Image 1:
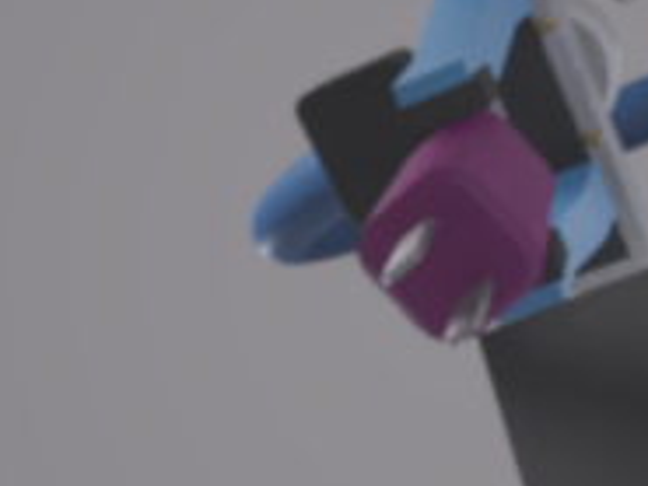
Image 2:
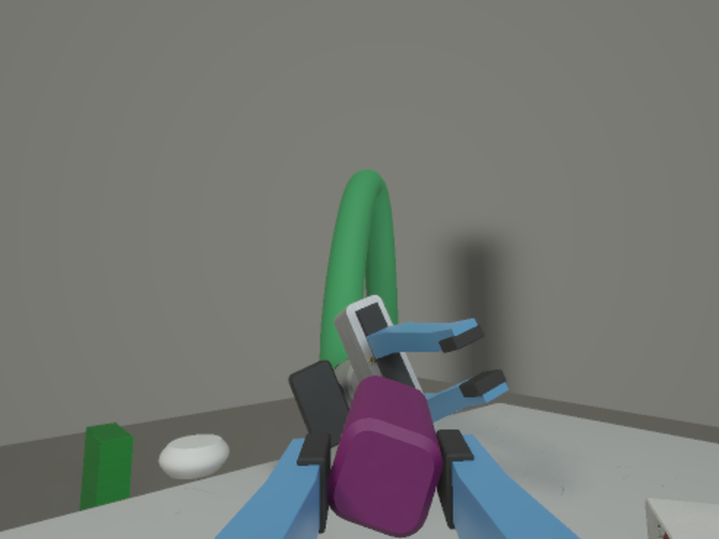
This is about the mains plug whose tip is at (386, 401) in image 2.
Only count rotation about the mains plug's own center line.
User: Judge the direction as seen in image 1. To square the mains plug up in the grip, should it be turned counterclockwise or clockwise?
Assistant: clockwise

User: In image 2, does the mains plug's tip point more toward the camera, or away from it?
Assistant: away

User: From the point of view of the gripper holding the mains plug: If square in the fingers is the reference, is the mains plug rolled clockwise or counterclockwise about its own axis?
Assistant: clockwise

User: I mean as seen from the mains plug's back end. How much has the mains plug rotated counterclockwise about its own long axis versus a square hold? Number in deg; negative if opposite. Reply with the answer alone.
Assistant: -19
